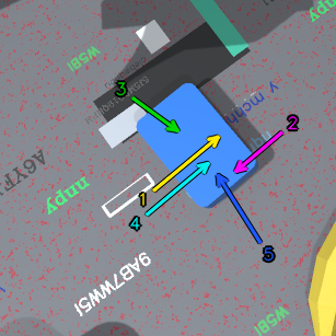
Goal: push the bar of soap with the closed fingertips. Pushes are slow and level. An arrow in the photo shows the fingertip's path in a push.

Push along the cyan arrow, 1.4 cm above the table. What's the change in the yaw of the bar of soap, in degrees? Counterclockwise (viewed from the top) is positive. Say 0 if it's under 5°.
24
